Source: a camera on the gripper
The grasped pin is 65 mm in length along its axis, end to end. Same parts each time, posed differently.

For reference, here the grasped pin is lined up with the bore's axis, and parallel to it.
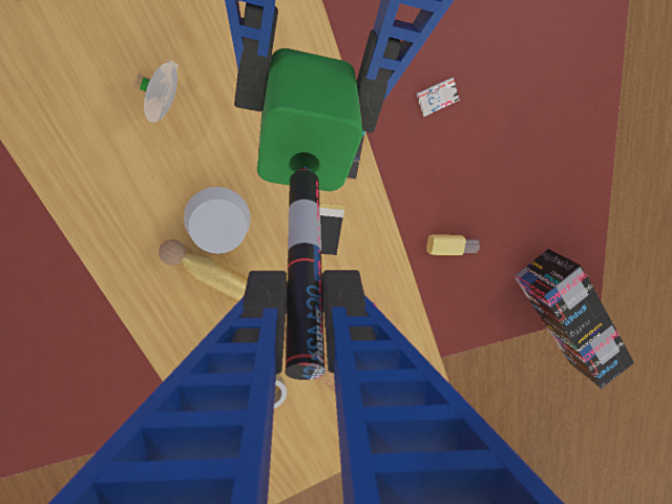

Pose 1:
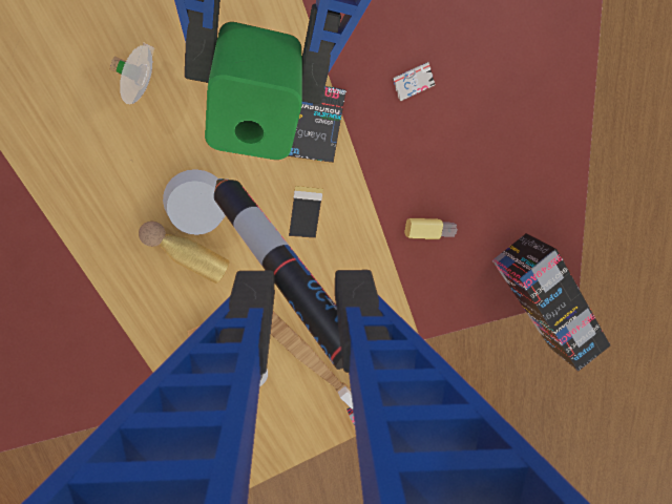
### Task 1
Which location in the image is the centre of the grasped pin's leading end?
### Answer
[219, 181]

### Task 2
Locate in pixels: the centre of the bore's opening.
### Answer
[249, 133]

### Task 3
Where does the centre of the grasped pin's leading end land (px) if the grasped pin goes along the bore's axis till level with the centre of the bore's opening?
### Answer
[226, 130]

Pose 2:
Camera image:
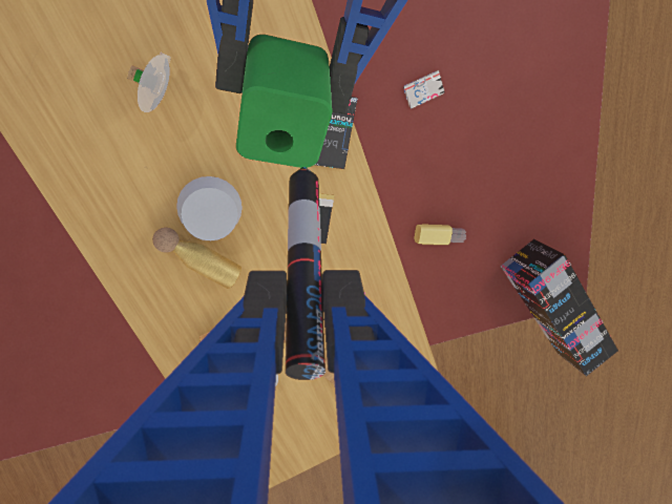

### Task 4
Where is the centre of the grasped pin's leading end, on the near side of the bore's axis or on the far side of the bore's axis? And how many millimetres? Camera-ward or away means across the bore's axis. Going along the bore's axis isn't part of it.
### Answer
3.8 mm to the near side

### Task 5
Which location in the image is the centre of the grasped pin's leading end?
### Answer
[303, 169]

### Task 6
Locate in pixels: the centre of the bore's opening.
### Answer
[279, 142]

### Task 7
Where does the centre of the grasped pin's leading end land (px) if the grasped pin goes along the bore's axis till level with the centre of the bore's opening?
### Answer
[303, 133]

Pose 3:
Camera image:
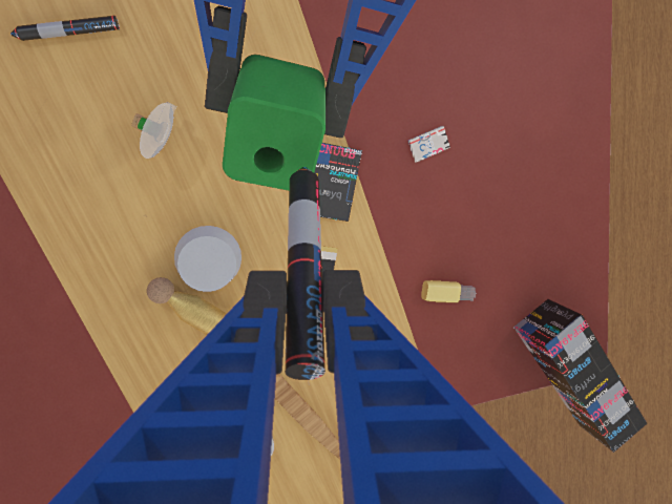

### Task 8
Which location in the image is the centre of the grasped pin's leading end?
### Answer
[304, 169]

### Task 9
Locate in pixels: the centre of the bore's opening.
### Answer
[268, 161]

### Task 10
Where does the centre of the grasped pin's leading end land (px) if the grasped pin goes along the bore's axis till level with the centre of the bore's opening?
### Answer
[304, 163]

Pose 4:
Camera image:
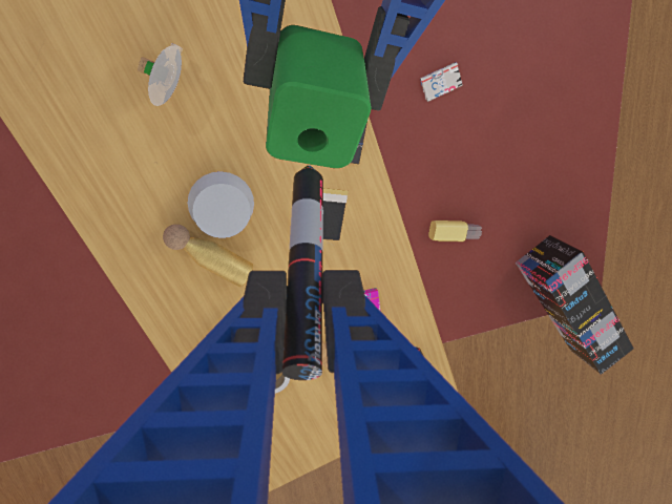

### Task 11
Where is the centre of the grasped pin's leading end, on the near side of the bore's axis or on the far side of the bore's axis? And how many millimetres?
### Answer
2.7 mm to the far side

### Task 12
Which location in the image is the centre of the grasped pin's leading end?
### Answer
[308, 167]

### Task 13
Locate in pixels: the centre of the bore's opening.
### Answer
[312, 141]

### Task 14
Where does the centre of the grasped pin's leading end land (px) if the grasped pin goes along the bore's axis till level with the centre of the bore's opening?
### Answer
[308, 148]

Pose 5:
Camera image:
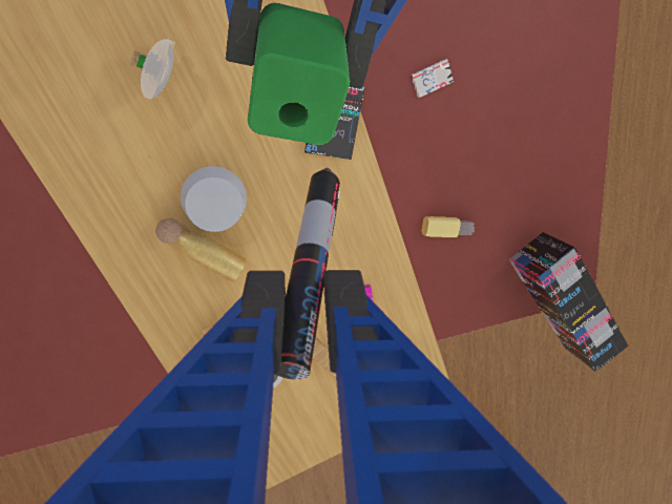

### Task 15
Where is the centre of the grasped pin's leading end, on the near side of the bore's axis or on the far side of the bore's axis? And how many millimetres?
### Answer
6.8 mm to the far side

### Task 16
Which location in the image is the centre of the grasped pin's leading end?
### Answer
[327, 170]

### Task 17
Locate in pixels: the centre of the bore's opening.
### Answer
[293, 115]

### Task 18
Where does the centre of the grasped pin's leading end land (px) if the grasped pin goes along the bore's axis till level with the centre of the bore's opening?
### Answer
[325, 133]

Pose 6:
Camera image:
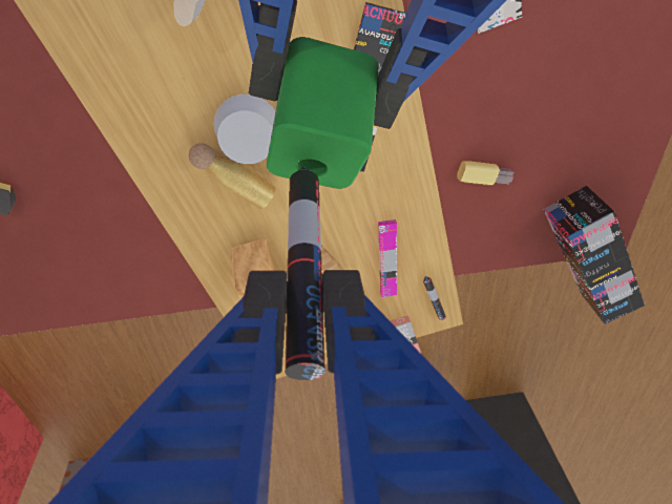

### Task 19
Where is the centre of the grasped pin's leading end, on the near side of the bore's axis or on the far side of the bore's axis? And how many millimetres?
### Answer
1.3 mm to the near side

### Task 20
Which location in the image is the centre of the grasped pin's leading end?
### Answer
[304, 169]

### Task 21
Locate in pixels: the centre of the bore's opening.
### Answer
[311, 168]

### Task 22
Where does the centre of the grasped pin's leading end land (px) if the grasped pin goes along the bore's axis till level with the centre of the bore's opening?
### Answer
[304, 164]
